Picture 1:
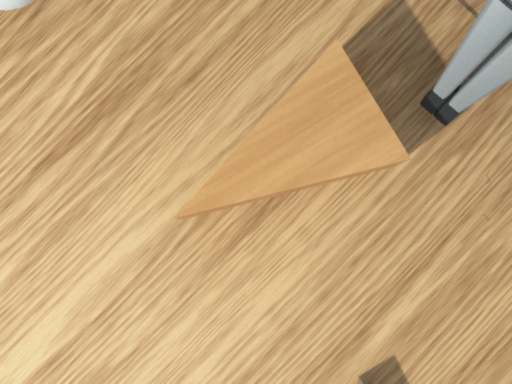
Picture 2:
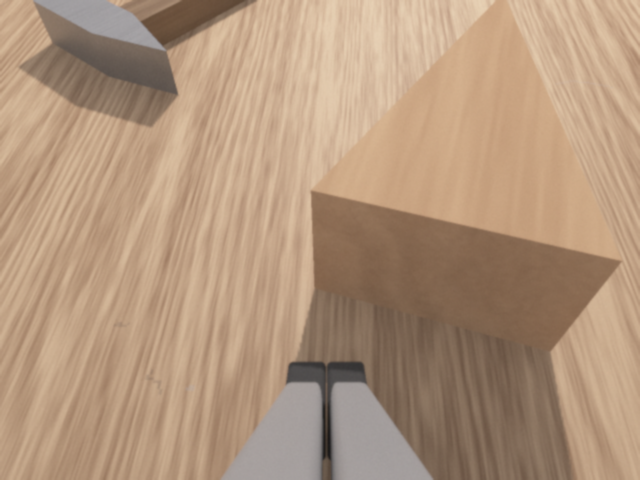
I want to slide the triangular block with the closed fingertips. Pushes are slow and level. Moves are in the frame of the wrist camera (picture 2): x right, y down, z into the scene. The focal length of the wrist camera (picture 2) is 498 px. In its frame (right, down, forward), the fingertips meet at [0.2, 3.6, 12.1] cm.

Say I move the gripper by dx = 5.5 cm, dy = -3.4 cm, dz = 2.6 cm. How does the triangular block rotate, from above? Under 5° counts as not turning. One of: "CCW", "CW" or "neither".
CCW
